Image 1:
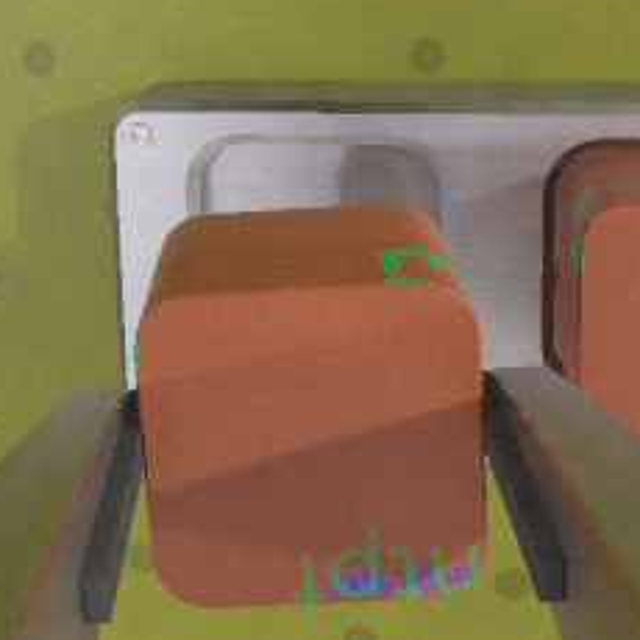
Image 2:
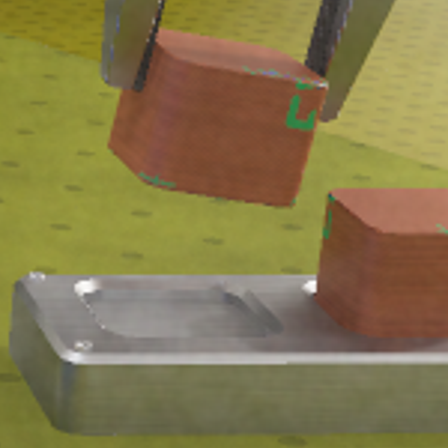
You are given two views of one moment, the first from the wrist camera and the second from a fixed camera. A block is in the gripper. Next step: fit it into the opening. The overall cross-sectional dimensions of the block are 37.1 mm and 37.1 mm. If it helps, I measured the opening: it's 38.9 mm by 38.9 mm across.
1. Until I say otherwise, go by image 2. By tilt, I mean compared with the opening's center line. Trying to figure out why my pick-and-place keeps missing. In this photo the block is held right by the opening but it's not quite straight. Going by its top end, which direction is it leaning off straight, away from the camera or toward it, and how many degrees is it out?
Away from the camera, 2.1°
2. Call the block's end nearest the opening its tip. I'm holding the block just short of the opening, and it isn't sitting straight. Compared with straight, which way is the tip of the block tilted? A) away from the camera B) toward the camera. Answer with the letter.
B
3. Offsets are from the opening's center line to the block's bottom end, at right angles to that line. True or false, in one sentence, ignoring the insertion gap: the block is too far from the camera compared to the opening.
True, it is too far from the camera.
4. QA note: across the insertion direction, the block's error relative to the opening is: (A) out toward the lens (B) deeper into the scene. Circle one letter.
B
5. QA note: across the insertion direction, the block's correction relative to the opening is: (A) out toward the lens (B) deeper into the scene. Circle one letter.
A
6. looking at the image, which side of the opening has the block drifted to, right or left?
right
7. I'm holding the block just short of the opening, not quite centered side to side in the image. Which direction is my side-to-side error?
Rightward.
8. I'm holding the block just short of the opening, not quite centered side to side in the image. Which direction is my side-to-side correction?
Leftward.
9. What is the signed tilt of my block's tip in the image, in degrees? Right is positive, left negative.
-8.6°
